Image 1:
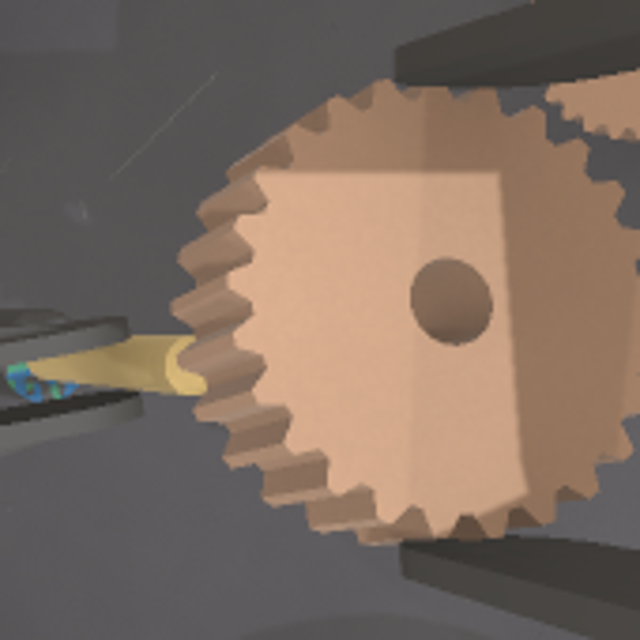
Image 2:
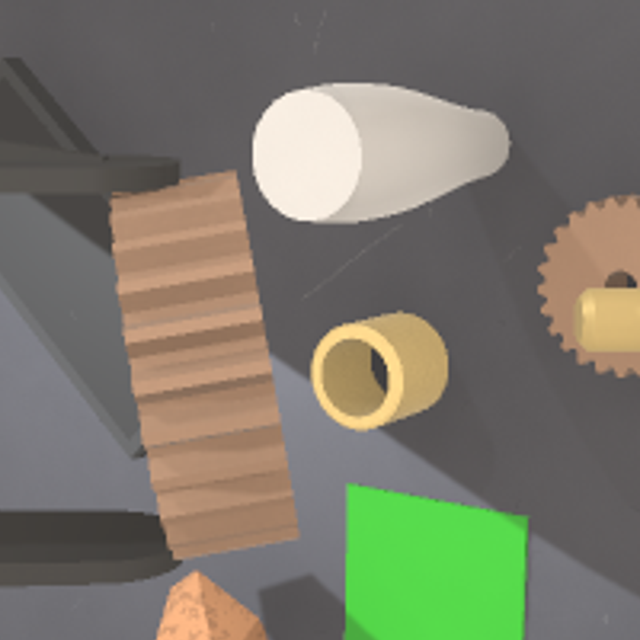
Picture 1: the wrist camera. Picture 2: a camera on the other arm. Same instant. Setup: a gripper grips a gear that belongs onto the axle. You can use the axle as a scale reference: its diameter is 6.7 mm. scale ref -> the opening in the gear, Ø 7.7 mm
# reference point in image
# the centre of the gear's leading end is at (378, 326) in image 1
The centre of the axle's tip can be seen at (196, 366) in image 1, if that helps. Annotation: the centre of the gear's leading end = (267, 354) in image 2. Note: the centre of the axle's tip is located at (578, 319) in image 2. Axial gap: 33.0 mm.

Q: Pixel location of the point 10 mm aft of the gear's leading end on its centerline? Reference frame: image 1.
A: (431, 308)

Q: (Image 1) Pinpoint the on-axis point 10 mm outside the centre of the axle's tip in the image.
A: (234, 368)

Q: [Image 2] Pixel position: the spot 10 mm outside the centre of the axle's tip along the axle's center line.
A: (484, 319)

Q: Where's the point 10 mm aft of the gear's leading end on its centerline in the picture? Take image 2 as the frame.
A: (176, 370)

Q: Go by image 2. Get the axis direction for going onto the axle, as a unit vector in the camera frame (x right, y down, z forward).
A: [1.00, 0.00, 0.01]

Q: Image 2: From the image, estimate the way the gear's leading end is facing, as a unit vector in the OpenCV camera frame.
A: [0.99, -0.17, 0.01]

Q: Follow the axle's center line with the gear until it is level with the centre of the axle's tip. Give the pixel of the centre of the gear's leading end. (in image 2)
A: (568, 354)

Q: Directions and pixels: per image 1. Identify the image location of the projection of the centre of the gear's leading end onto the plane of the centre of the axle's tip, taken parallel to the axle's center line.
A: (229, 324)

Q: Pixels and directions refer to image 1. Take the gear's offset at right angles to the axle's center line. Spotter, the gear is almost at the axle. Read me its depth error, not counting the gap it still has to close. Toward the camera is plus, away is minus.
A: -3.8 mm

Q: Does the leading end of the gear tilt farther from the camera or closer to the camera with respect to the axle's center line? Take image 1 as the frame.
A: Farther

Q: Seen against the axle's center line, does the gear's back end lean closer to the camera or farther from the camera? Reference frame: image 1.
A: Closer

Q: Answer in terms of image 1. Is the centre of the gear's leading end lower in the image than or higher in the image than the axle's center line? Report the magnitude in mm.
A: 4.7 mm higher

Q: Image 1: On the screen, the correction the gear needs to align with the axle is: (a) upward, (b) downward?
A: (b) downward
